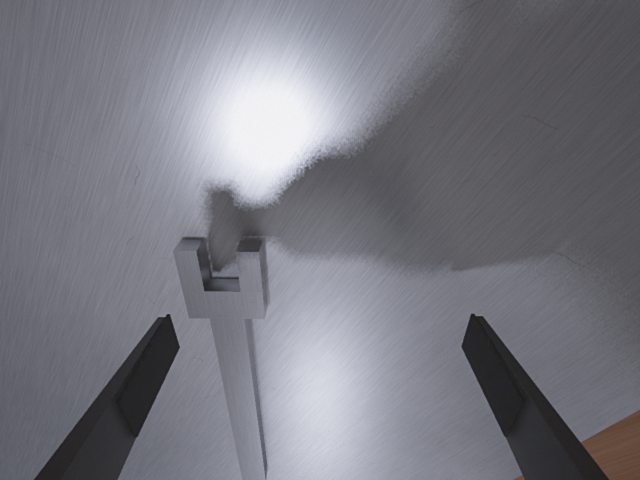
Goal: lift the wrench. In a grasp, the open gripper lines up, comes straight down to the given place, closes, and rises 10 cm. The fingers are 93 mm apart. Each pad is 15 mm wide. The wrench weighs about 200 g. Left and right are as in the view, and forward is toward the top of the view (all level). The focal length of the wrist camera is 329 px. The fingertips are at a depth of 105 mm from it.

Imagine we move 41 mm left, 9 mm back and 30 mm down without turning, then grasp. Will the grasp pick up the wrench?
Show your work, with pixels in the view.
Open fingertips: (109, 293) and (333, 293)
Their height above the table: 6 mm
Way in: clear.
The fingers overlap it by 3 mm from their tips.
Width at the pads: 31 mm
Once gripped, the pads press on it head-on.
Weight: about 200 g
Center of mass: (240, 381), 57 mm horizontally from the middle of where it's gripped
The pads can hold that.
Answer: Yes.

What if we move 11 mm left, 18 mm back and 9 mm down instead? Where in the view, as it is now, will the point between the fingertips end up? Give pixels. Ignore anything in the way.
(290, 347)

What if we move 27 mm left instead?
(236, 330)

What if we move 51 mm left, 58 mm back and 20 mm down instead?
(209, 391)

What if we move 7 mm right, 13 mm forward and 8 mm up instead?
(344, 316)

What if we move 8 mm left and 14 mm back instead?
(297, 360)

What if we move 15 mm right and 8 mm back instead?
(365, 347)
